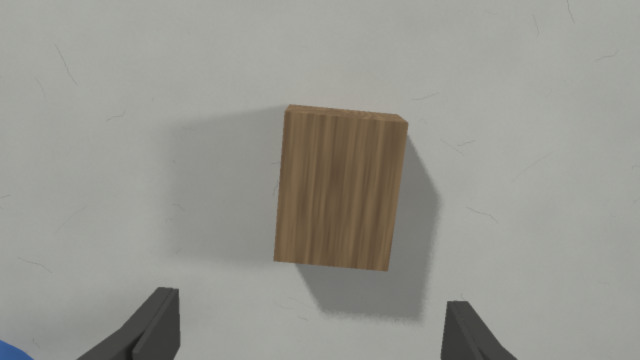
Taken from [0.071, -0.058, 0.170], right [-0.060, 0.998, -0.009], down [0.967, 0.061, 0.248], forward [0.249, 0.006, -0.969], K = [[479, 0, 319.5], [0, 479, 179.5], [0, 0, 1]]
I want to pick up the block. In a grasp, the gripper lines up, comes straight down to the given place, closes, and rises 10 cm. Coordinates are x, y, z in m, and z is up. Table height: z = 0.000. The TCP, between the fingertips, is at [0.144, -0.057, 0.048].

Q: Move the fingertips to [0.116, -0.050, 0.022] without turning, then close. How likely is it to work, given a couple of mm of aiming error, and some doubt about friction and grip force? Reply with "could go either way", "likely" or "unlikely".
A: could go either way

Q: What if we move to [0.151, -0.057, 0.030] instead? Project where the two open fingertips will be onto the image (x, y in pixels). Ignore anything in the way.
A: [196, 306] and [427, 316]

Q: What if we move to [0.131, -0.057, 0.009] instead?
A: [211, 226] and [422, 236]

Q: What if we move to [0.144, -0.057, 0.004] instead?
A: [214, 255] and [415, 264]

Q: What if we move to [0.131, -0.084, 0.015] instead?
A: [127, 229] and [345, 239]

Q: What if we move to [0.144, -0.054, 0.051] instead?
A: [187, 323] and [456, 336]

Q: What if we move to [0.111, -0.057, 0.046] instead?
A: [180, 205] and [456, 218]
